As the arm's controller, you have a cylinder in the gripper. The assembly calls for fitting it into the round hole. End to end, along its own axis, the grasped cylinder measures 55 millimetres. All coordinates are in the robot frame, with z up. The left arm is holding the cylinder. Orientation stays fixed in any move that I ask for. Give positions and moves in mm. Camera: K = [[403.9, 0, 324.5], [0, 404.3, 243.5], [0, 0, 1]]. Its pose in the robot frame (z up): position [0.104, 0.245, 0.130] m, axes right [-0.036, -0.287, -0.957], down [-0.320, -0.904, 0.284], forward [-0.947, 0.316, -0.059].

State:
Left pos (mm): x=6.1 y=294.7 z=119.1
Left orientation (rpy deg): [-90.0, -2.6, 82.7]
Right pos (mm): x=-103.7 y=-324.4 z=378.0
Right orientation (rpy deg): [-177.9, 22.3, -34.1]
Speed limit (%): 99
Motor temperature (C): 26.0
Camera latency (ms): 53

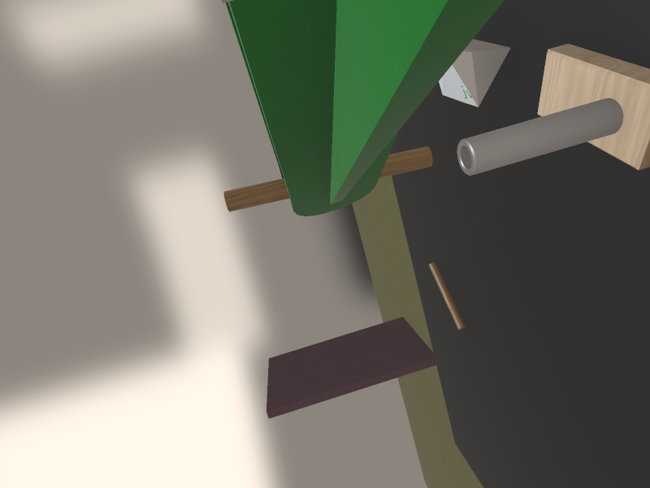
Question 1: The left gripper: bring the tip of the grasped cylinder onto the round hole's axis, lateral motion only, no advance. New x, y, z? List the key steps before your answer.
Now at x=6.1 y=294.7 z=119.1
Move by x=-0.3 y=-3.3 z=0.0
x: 6.1 - 0.3 = 5.8
y: 294.7 - 3.3 = 291.4
z: 119.1 + 0.0 = 119.1
=> x=5.8 y=291.4 z=119.1
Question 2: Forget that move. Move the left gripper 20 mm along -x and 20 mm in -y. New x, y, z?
x=-13.9 y=274.7 z=119.1
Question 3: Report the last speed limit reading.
99%
